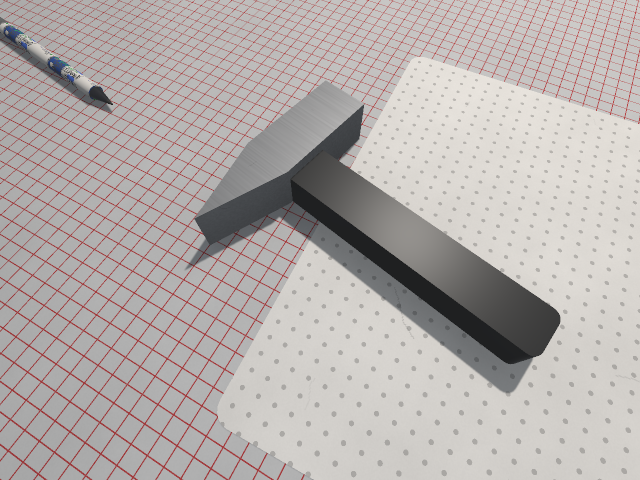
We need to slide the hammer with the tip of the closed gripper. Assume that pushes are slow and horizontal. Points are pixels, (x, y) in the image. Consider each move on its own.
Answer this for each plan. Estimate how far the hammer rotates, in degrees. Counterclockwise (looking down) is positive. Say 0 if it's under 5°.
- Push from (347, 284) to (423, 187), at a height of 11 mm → 39
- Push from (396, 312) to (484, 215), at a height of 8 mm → 33
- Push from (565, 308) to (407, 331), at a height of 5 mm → -25
